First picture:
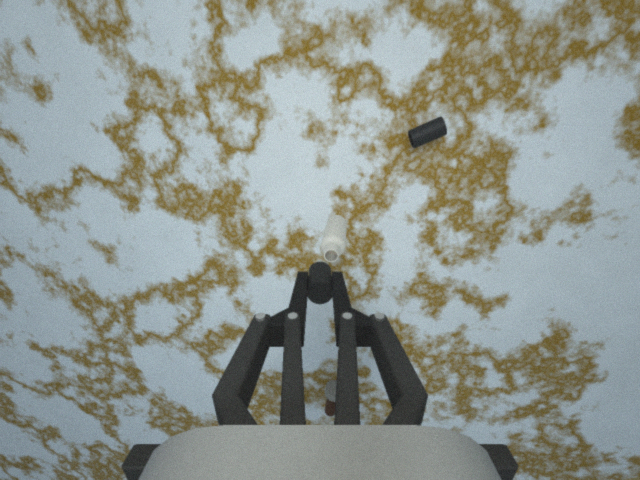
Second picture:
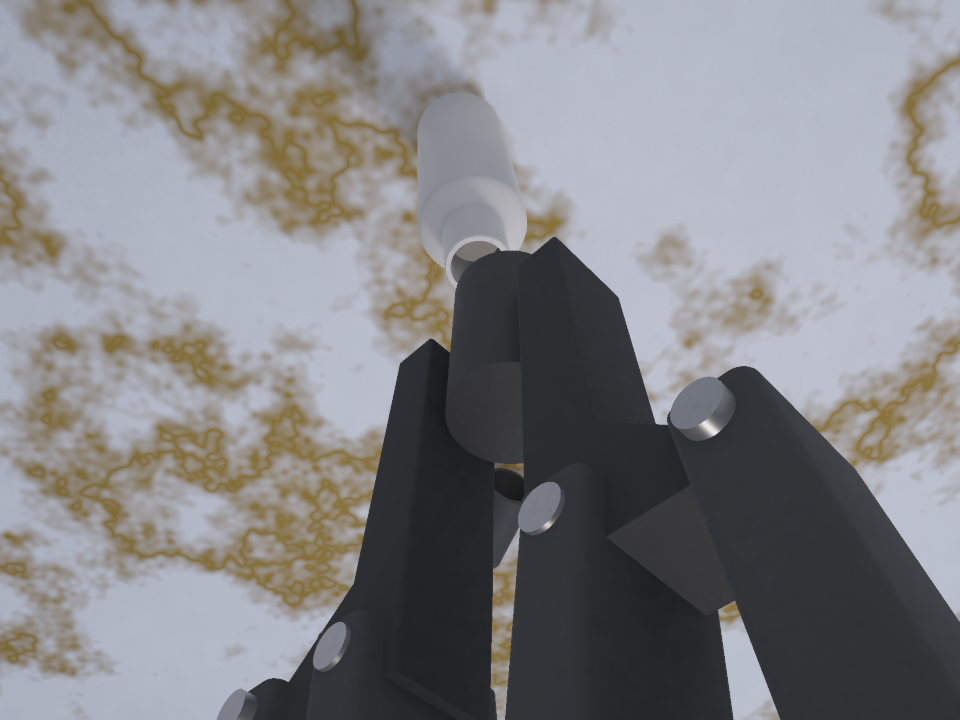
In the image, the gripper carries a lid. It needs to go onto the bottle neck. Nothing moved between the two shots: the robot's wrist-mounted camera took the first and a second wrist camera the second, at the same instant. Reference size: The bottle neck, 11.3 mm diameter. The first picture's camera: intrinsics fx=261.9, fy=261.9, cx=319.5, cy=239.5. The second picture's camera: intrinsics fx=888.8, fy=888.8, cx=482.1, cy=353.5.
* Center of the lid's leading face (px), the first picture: (320, 271)
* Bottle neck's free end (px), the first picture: (331, 255)
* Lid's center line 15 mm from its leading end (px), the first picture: (320, 283)
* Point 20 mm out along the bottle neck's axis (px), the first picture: (328, 268)
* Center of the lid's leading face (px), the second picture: (509, 297)
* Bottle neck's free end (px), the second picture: (478, 266)
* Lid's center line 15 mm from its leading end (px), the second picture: (510, 359)
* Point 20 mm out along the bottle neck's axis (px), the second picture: (486, 325)
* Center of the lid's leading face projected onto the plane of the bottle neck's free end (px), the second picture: (497, 236)
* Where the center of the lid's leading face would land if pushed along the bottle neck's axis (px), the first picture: (323, 257)

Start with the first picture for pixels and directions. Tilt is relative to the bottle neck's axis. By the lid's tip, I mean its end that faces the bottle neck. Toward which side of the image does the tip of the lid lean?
Left

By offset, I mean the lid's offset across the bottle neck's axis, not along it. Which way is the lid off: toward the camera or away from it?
Away from the camera, 2.6 mm.

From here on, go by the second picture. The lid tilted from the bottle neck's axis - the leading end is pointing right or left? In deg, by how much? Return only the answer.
5 degrees right

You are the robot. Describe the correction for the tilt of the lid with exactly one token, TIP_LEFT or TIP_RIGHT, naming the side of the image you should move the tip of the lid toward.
TIP_LEFT

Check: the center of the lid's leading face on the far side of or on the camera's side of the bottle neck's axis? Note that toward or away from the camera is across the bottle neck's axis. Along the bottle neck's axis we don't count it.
Camera's side

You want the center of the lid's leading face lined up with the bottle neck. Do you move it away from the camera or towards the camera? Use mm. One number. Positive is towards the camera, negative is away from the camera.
-4.7
